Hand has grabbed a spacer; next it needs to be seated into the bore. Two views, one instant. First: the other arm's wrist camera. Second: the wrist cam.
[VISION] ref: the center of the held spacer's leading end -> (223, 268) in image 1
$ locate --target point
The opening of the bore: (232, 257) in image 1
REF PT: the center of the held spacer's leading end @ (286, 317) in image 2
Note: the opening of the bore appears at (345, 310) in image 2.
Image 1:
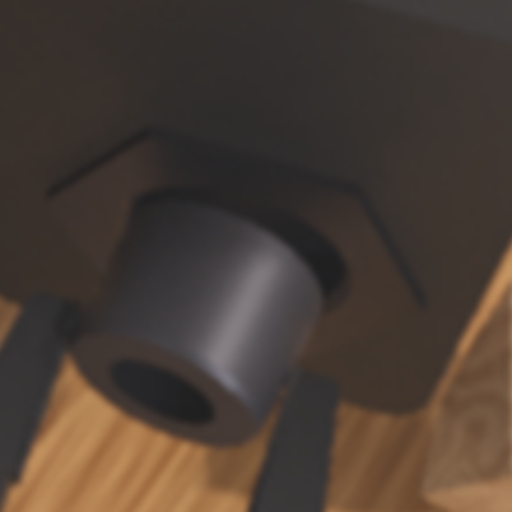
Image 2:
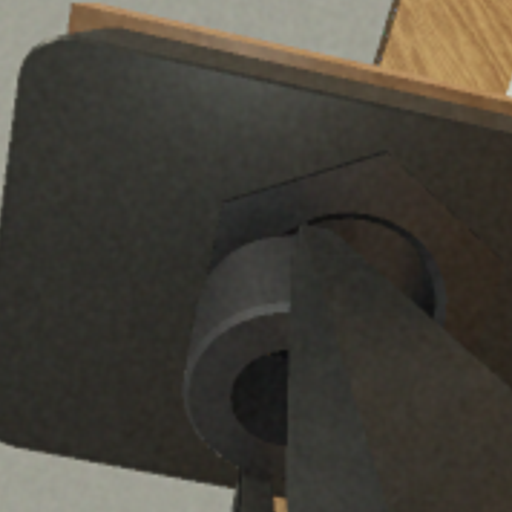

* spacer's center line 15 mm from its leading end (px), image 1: (179, 357)
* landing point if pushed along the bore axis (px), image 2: (284, 298)
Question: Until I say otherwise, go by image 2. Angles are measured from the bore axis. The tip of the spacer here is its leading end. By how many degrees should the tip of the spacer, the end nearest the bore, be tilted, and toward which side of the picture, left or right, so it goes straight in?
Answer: 3° to the left
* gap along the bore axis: 0.8 cm
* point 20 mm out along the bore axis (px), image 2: (361, 367)
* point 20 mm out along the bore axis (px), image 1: (191, 377)
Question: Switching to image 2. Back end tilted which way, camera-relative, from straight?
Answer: Away from the camera.
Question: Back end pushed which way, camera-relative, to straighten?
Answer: Toward the camera.
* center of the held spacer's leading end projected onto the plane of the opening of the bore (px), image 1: (239, 219)
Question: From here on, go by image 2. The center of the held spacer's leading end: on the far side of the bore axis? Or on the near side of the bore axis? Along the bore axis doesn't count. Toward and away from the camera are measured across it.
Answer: near side
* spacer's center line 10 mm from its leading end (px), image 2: (287, 353)
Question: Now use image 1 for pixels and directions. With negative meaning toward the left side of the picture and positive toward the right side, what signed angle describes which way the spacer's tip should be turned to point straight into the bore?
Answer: -7°
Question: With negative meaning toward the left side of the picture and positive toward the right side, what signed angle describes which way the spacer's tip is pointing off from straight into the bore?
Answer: +7°
